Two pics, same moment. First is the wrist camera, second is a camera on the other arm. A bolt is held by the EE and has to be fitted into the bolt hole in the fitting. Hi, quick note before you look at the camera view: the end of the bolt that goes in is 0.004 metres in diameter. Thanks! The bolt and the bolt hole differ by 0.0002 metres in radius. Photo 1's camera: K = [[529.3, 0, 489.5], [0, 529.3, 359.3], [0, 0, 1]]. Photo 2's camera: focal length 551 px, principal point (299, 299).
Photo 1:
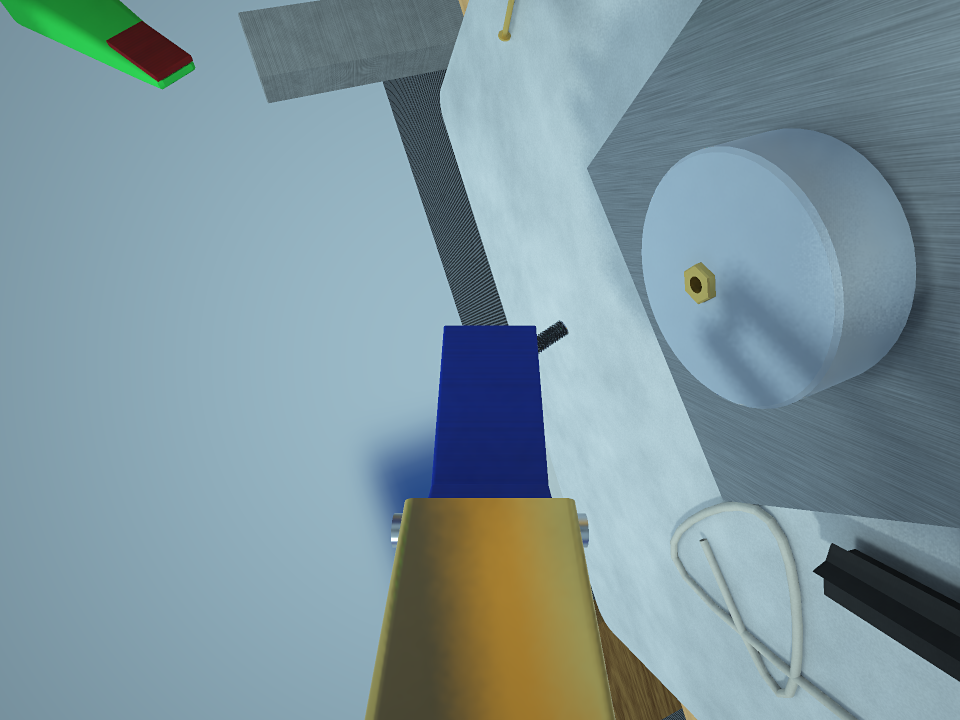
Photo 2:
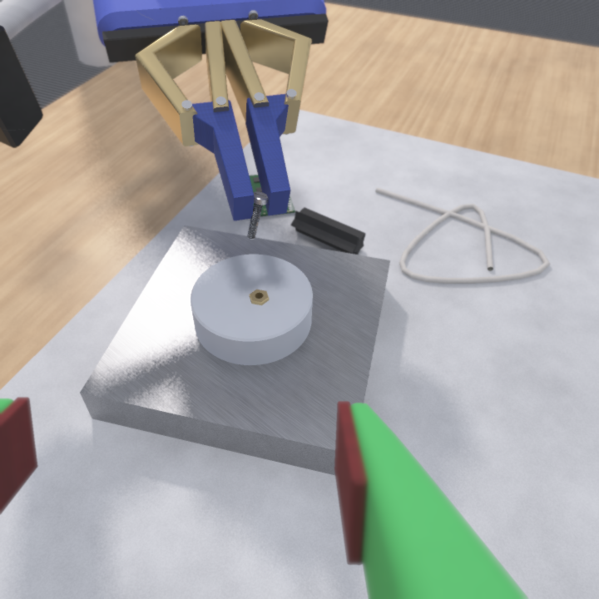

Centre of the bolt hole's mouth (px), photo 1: (695, 284)
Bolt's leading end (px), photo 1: (564, 327)
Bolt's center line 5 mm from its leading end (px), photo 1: (546, 339)
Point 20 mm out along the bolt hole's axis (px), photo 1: (626, 308)
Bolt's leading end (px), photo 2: (251, 237)
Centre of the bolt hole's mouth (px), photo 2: (259, 295)
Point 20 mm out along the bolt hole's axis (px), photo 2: (257, 266)
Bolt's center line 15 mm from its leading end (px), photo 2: (257, 208)
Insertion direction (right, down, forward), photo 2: [-0.02, 0.70, 0.72]
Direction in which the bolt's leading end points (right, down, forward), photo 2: [-0.24, 0.80, 0.55]
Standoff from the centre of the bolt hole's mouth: 37.8 mm
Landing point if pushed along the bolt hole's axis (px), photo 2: (254, 295)
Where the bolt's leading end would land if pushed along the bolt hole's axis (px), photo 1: (700, 280)
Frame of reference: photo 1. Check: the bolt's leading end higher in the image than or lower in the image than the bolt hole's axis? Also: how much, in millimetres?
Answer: 0.5 mm higher
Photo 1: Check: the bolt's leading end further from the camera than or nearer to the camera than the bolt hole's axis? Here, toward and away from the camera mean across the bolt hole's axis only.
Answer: Nearer
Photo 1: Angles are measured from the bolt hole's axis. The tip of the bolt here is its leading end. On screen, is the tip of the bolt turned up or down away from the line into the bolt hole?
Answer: up
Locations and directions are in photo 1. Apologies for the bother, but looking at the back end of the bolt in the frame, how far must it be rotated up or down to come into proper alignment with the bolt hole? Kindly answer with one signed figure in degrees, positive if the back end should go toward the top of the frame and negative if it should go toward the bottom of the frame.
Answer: +15°
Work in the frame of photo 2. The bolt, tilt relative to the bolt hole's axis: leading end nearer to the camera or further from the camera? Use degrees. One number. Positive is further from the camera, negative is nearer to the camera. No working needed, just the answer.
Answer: -10
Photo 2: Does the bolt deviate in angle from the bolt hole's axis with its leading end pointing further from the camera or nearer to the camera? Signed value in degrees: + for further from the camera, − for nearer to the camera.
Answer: -10
